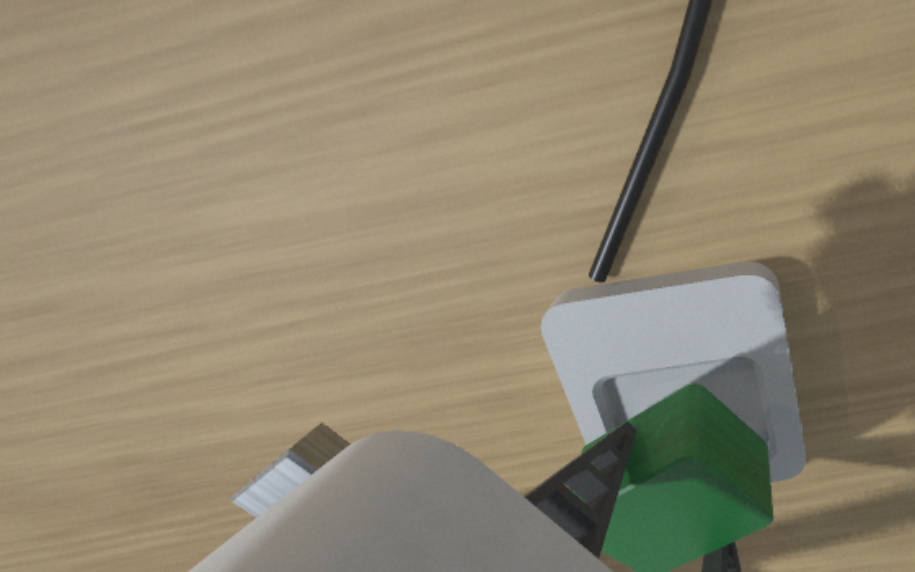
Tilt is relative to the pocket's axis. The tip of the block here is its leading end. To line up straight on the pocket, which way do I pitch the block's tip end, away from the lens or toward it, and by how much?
Away from the lens, 9°
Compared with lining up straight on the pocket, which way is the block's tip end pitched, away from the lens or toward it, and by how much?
Toward the lens, 9°
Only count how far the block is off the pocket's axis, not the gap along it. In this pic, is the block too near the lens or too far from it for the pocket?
Too far
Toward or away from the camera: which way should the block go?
Toward the camera
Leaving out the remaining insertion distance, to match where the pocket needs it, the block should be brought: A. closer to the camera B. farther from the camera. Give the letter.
A
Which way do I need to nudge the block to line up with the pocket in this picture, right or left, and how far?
Right, 2 mm
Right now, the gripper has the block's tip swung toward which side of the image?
Left
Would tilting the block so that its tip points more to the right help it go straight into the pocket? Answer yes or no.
yes
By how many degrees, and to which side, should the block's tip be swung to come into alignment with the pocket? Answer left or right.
4 degrees, right
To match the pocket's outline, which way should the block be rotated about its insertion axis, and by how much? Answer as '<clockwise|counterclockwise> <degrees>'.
clockwise 27
